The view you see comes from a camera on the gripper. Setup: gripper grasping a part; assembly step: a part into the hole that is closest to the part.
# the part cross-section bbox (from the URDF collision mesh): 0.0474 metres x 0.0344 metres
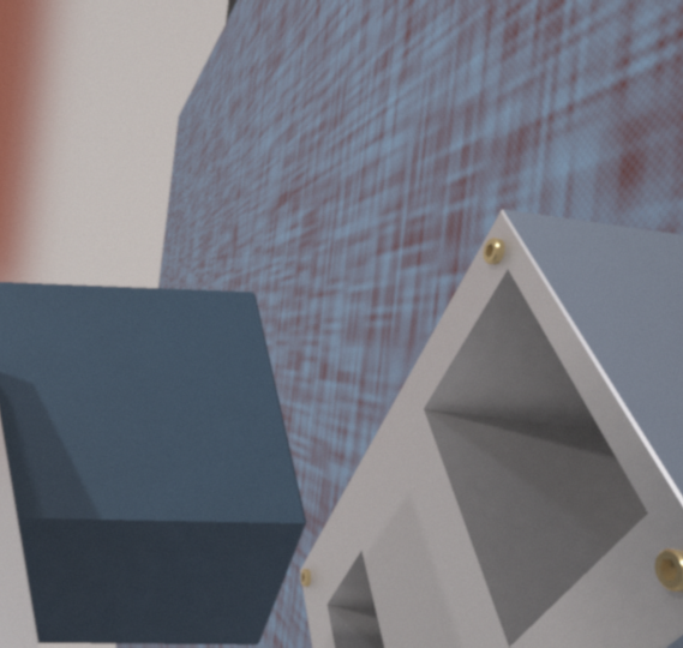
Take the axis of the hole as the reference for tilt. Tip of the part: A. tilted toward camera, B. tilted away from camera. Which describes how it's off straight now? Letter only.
A
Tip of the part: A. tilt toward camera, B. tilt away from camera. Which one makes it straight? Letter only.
B
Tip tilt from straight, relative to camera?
2° toward the camera.
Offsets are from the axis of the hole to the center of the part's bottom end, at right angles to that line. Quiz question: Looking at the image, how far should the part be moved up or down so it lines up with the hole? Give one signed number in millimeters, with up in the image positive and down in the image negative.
+6.5 mm
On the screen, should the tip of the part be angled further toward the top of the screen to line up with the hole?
No
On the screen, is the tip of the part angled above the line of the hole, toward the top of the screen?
Yes
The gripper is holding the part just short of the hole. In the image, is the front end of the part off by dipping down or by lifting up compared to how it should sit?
up
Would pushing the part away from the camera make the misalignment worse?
Yes
